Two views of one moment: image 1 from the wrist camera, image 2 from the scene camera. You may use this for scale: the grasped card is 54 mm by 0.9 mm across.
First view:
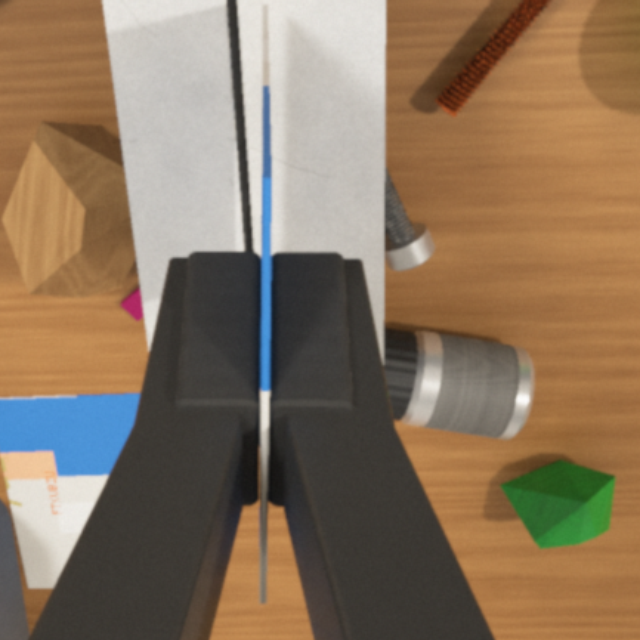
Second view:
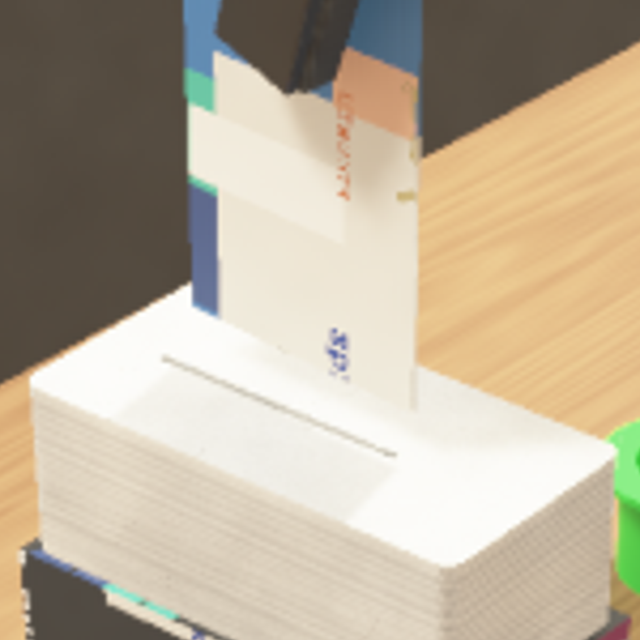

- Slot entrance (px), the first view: [240, 134]
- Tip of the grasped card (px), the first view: [264, 158]
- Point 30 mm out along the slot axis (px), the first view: [236, 188]
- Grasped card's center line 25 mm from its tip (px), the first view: [264, 209]
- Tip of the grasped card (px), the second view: [301, 359]
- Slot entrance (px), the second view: [277, 405]
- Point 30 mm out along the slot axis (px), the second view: [274, 255]
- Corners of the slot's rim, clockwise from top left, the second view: [160, 359], [167, 354], [398, 452], [391, 457]
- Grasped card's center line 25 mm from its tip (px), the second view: [301, 233]
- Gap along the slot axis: 8.3 mm
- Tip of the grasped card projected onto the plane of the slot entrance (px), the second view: [302, 399]
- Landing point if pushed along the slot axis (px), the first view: [264, 144]
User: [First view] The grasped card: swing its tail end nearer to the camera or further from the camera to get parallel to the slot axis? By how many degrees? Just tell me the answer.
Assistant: 0°
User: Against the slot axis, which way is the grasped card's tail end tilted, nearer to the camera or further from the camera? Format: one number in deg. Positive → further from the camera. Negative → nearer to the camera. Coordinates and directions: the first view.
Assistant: 0
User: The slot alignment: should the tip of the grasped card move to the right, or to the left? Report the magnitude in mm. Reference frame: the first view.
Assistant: 4.5 mm left
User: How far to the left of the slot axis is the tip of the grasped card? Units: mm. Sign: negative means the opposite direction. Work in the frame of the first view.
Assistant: -4.5
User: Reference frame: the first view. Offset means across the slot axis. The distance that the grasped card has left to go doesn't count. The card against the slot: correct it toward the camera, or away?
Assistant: toward the camera
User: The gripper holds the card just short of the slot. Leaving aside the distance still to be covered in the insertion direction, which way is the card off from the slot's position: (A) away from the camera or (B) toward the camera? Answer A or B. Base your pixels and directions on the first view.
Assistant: A
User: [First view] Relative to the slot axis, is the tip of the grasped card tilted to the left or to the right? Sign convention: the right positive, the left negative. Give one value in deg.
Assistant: 0
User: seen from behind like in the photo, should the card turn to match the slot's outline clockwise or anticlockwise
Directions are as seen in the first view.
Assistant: anticlockwise
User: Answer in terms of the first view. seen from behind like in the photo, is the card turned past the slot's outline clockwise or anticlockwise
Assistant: clockwise
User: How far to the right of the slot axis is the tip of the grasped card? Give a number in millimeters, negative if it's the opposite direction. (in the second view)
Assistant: +4.6
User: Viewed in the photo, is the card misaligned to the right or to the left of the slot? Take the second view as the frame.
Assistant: Right
